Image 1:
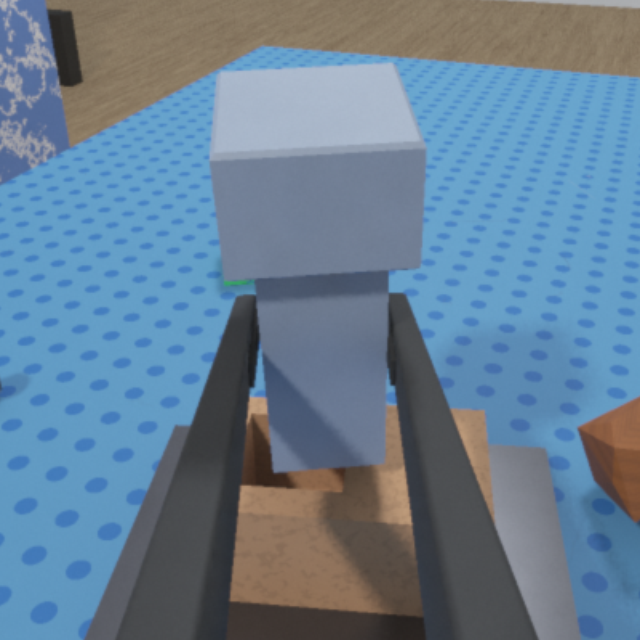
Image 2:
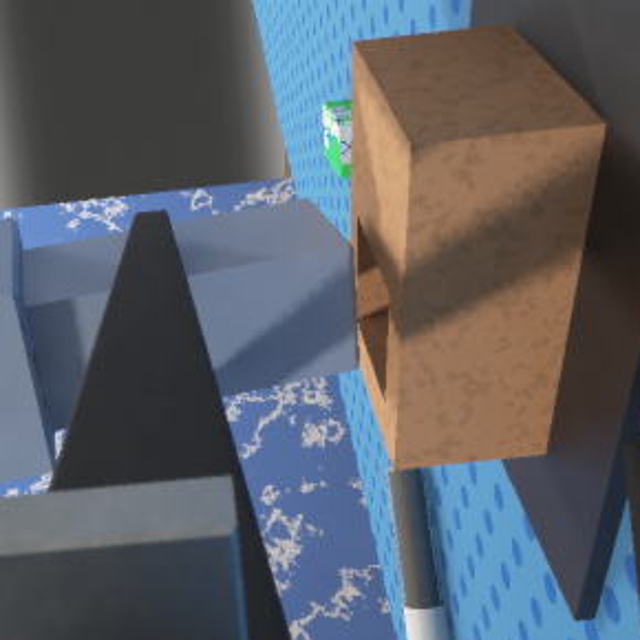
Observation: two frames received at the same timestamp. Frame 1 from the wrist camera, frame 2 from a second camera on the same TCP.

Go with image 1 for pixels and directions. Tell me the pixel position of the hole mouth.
[294, 450]
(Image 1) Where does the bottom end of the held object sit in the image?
[325, 430]
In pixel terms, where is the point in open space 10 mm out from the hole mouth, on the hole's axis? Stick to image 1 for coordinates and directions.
[292, 419]
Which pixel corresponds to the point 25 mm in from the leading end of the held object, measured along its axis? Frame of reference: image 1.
[322, 357]
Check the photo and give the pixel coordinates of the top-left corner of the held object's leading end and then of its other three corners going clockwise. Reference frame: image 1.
[276, 399], [368, 392], [379, 463], [278, 471]
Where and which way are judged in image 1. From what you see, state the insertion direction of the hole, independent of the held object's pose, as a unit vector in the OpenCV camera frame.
[0.01, 0.88, 0.48]
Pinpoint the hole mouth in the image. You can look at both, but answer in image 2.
[371, 308]
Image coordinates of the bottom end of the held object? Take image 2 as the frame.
[336, 279]
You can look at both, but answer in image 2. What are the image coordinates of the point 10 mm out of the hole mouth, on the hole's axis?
[323, 313]
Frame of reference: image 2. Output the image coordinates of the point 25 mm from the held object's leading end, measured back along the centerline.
[218, 302]
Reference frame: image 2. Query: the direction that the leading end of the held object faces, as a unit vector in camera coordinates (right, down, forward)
[0.98, -0.18, 0.09]
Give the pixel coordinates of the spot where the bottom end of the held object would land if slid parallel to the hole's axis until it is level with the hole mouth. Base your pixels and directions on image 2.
[372, 275]
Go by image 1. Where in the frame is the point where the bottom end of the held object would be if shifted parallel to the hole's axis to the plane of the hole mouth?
[325, 452]
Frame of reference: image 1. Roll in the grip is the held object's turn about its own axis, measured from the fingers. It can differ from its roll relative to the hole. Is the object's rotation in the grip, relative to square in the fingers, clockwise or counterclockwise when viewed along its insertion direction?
Counterclockwise
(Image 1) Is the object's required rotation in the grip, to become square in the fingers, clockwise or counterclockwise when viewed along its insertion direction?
Clockwise
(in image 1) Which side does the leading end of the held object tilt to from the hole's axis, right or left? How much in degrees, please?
1.2° right
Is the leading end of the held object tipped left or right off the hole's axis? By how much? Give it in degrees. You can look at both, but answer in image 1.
1.2° right
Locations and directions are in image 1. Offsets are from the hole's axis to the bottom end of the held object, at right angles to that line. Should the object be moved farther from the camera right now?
Yes
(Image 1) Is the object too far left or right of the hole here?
right
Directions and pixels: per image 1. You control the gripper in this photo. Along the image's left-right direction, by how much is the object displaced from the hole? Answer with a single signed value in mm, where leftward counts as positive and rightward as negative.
-8.3 mm
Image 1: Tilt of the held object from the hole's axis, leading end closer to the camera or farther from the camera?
farther
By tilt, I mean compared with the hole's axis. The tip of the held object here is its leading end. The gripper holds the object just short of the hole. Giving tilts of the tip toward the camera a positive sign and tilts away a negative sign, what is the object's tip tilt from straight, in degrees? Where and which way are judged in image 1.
-7.4°
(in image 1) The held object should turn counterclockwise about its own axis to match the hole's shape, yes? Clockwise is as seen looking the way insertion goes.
no
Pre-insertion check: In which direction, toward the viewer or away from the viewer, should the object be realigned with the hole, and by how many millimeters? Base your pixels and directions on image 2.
Away from the viewer, 5.2 mm
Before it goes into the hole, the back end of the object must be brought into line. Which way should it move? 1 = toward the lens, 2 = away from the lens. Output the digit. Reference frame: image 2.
2
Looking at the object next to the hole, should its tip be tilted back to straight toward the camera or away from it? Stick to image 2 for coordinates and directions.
Its tip should be tilted back toward the camera.
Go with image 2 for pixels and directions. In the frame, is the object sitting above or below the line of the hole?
Above
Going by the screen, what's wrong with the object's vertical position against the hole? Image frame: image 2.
It's high
